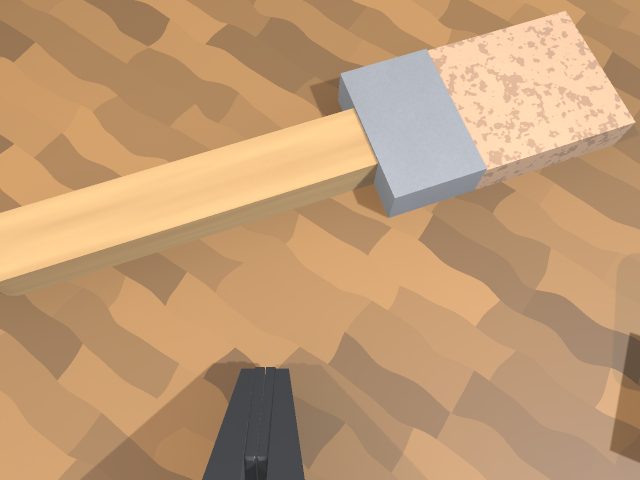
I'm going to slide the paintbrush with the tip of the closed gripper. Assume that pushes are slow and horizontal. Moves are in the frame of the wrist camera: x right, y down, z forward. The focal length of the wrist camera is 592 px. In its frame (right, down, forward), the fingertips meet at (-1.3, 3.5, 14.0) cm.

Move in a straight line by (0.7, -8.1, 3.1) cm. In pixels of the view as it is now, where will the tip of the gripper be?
(299, 81)

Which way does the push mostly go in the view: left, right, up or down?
up

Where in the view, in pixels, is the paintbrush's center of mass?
(359, 147)

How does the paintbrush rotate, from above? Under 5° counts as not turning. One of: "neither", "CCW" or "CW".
CW
